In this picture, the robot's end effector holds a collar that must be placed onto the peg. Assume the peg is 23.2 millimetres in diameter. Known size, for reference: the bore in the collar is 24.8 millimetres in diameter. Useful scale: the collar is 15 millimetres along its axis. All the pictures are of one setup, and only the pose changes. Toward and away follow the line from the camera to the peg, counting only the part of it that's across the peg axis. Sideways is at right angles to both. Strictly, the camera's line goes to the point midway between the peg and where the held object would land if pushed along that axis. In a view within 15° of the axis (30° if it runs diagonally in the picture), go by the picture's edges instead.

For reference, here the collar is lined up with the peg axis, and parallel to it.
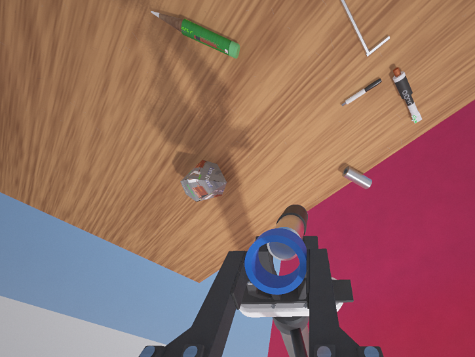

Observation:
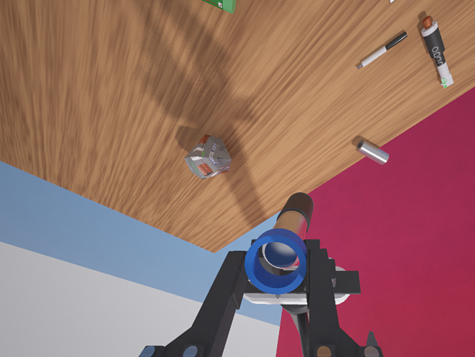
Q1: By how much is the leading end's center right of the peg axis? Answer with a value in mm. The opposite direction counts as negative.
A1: -0.1

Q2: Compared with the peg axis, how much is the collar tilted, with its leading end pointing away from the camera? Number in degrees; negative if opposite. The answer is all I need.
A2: 9
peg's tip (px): (280, 253)
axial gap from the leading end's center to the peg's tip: 2.7 mm

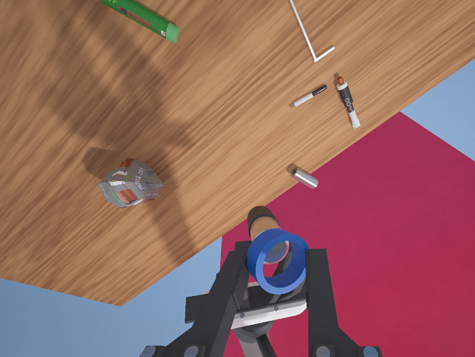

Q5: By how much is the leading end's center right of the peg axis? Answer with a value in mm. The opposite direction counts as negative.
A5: -0.5
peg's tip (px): (271, 247)
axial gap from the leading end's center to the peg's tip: 12.6 mm

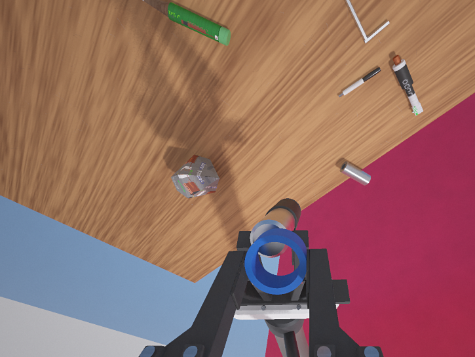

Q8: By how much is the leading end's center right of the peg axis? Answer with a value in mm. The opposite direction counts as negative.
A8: 9.5

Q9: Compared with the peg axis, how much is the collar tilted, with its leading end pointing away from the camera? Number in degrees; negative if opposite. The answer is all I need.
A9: 0
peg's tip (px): (268, 240)
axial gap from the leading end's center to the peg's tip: 2.2 mm

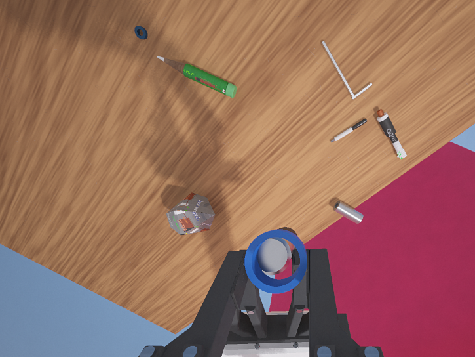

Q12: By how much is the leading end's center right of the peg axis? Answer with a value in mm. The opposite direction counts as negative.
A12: 4.8

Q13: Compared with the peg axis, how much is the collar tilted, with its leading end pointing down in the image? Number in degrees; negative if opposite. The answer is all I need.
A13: 0
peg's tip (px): (270, 255)

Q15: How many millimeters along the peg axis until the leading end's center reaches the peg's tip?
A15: Can't tell exactly when looking along the axis: roughly 0 to 3 mm. A side view would help.

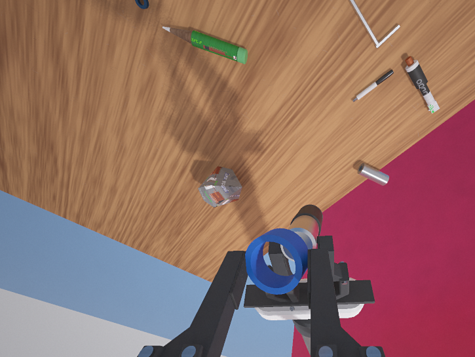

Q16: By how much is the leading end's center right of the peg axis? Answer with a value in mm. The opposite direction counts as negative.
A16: -5.5
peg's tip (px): (297, 246)
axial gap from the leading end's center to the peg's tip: 15.8 mm

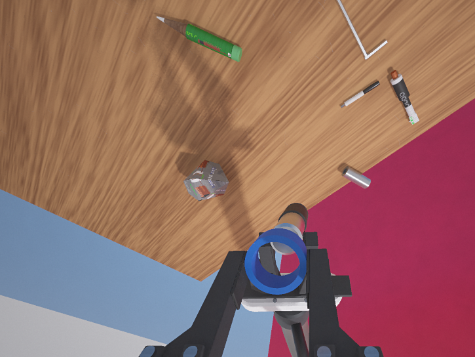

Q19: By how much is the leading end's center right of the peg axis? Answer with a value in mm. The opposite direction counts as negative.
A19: 0.1

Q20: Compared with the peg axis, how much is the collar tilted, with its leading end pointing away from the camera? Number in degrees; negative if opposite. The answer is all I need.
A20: 0
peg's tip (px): (285, 240)
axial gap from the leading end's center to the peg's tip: 28.2 mm

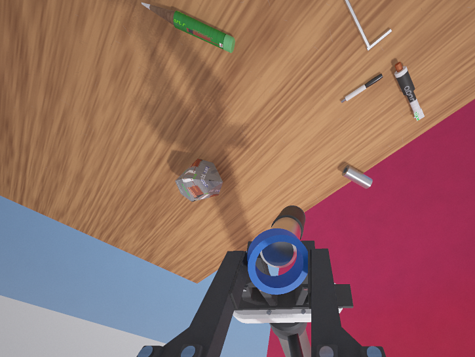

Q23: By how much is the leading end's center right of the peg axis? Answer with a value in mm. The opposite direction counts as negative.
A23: 0.0

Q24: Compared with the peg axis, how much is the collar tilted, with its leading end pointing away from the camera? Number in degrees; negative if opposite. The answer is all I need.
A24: 8
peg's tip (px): (277, 251)
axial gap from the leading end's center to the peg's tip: 6.8 mm
